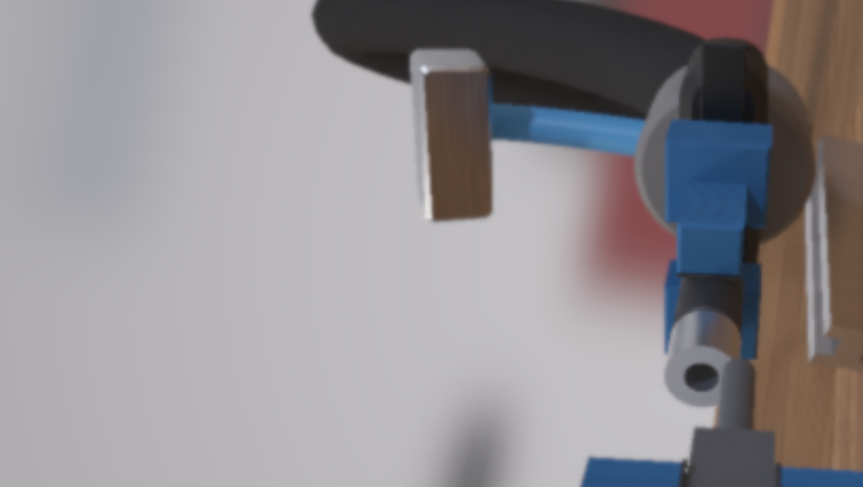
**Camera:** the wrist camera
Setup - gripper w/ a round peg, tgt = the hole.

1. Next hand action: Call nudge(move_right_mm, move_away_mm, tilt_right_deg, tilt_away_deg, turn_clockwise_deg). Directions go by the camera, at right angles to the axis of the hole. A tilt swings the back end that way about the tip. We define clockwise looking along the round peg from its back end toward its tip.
nudge(-7.7, 10.4, 1, 6, 0)
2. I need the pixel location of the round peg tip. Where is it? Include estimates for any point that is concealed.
[739, 370]
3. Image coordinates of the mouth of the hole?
[701, 377]
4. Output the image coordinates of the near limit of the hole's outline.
[702, 362]
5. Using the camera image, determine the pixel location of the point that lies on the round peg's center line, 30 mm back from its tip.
[732, 460]
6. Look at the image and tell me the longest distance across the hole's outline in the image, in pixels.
36 px
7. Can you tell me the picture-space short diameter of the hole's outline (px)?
29 px
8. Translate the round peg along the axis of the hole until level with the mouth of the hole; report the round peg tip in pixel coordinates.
[740, 340]
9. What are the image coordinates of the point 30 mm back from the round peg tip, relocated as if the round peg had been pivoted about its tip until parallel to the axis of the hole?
[733, 475]
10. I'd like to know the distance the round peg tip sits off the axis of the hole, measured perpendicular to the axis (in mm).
12.9 mm
